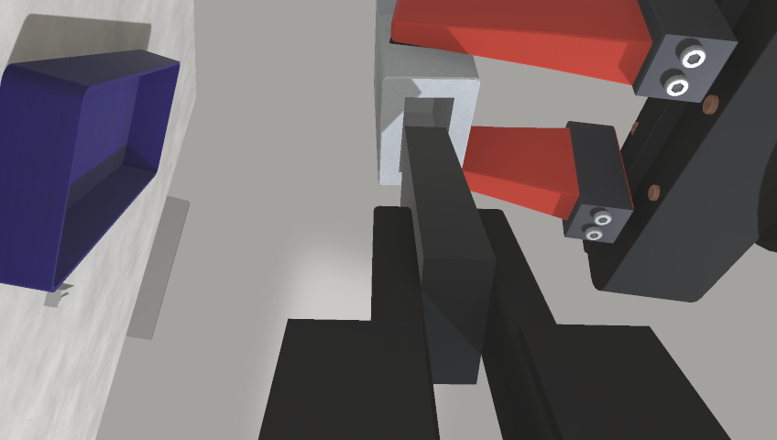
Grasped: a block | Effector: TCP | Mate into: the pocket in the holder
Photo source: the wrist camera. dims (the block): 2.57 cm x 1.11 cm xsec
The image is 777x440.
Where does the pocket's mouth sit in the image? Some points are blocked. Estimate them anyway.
(424, 137)
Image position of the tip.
(422, 171)
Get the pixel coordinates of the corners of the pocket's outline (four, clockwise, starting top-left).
(405, 97), (454, 97), (441, 172), (398, 172)
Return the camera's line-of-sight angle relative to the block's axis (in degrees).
23 deg
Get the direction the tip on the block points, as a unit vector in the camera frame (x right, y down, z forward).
[-0.02, -0.46, 0.89]
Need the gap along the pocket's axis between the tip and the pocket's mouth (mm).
11 mm
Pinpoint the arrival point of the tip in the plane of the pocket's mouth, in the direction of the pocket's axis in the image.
(418, 144)
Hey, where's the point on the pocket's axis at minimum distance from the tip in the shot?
(428, 164)
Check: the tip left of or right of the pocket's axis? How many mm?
left, 2 mm
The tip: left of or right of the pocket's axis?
left
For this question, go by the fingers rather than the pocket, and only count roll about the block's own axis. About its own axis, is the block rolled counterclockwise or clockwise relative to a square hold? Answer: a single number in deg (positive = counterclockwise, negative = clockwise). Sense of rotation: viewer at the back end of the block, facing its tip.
0
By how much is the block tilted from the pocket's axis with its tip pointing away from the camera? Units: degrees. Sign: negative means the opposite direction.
23
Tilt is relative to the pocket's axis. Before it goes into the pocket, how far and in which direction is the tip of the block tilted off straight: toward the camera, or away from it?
23° away from the camera
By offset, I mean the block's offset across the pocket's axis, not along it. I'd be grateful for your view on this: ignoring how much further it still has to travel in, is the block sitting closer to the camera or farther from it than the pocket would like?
farther
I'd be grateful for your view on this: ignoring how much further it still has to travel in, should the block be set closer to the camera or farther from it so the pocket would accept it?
closer
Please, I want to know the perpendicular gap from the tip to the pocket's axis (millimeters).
3 mm
